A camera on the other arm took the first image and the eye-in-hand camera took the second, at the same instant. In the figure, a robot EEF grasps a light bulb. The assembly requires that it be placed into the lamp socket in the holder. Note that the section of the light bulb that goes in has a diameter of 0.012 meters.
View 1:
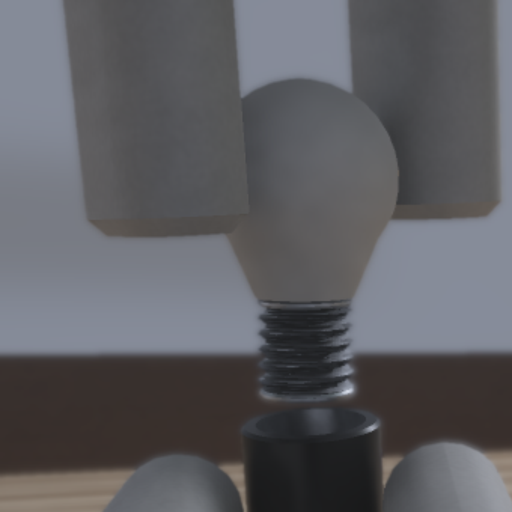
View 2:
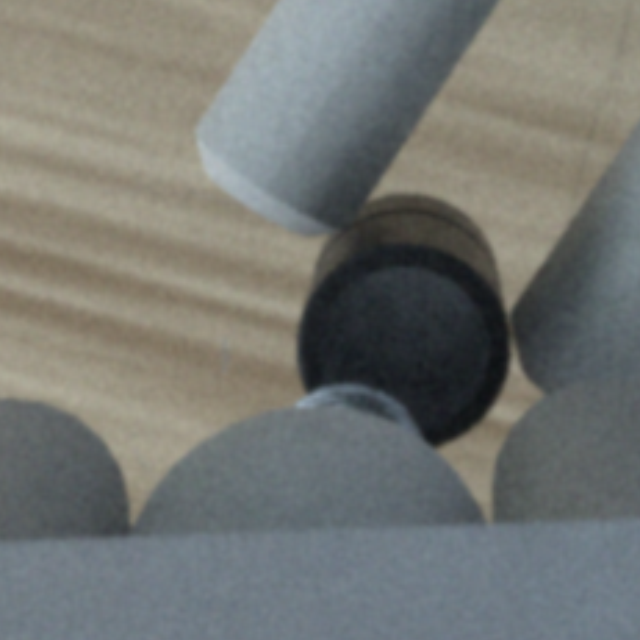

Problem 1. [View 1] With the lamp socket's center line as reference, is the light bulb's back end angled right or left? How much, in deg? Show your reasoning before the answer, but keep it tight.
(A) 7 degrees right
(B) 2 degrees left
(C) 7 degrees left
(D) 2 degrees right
Leading end at (306, 394)
30 mm back along its center line: (302, 143)
If it were straight, that would be at (292, 142)
The difference has a component of 9.7 px right
At about 8.63 px/mm, that's 9.7 / 8.63 = 1.1 mm
Its back end leans asin(1.1 / 30) = 2° that way, so its leading end points left
=> D
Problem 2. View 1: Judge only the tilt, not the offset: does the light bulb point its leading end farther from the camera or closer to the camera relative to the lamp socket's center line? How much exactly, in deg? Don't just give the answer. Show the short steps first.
If it were straight, the light bulb would be seen about 78° from end-on
It's seen about 79° from end-on
Its back end leans 79 - 78 = 1° farther from the camera, so its leading end points closer to the camera
=> Closer, 1 degree
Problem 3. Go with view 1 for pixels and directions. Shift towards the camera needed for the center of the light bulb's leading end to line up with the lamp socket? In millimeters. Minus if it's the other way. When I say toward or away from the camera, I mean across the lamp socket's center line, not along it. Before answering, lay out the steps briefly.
View 1: leading end at (306, 394), lamp socket at (311, 421)
View 2: leading end at (348, 459), lamp socket at (404, 350)
Let g be the gap along the axis, d the offset away from view 1's camera, and s the offset to the right in view 1
s ≈ -0.3 mm
In view 1 it looks 3.3 mm out along the axis: 0.97 g + 0.24 d = 3.3
In view 2 it looks 8.1 mm out along the axis: 0.25 g + 0.86 d - 0.44 s = 8.1
Solving: g = 1.2 mm, d = 8.9 mm
=> 8.9
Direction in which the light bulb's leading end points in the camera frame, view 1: [0.00, 0.98, 0.18]
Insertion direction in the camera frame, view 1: [0.03, 0.98, 0.21]
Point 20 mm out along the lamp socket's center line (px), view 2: (401, 432)
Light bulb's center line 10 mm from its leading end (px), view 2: (336, 506)
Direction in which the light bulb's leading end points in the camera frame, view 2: [-0.01, -0.19, 0.98]
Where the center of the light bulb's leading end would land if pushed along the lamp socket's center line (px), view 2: (349, 454)
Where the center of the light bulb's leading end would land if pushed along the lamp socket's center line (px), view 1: (307, 404)
